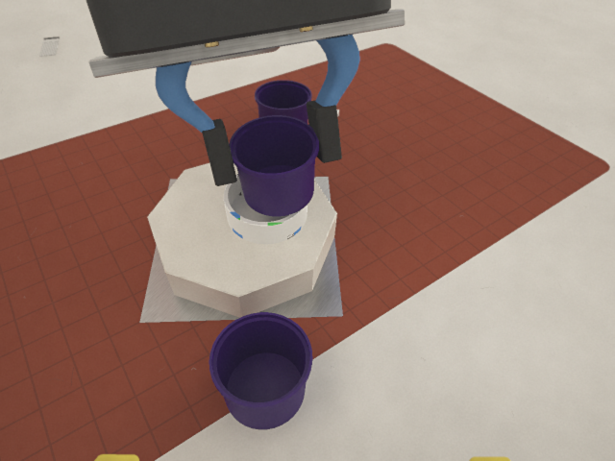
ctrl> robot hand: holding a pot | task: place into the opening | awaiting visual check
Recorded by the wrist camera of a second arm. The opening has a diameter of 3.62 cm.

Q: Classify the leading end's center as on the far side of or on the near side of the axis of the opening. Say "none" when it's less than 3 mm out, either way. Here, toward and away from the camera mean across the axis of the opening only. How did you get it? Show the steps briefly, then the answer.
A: Leading end at (278, 189), opening at (265, 193)
Gap along the axis ≈ 2.9 mm
Pushed straight in, it lands at (279, 193)
Its miss has a component of 1.3 px to the near side
Scale that way ≈ 1.51 px/mm
Offset = 1.3 / 1.51 = 0.9 mm
Answer: none
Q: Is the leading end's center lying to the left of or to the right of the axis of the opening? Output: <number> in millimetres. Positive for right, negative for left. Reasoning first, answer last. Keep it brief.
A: Leading end at (278, 189), opening at (265, 193)
Gap along the axis ≈ 2.9 mm
Pushed straight in, it lands at (279, 193)
Its miss has a component of 13.1 px right
Scale that way ≈ 2.1 px/mm
Offset = 13.1 / 2.1 = 6.2 mm
Answer: 6.2
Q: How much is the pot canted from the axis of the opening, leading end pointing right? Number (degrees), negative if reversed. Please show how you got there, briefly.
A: Leading end at (278, 189)
20 mm back along its center line: (275, 157)
If it were straight, that would be at (277, 157)
The difference has a component of 2.1 px left
At about 2.29 px/mm, that's 2.1 / 2.29 = 0.9 mm
Its rear end leans asin(0.9 / 20) = 3° that way, so its leading end points right
Answer: 3
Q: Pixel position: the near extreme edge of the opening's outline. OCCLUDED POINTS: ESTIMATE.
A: (267, 221)
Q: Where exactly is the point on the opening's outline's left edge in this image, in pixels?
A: (227, 195)
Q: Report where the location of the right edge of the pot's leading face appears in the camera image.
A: (313, 186)
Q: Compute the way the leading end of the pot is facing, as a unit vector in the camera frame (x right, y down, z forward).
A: [0.01, 0.62, 0.79]
